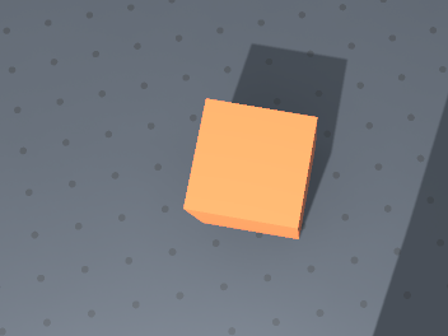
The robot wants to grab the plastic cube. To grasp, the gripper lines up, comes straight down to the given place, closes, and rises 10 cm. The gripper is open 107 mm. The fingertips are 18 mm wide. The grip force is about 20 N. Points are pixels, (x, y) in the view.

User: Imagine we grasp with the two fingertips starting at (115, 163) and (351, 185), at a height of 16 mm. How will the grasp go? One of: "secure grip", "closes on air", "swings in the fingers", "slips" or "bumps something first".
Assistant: secure grip
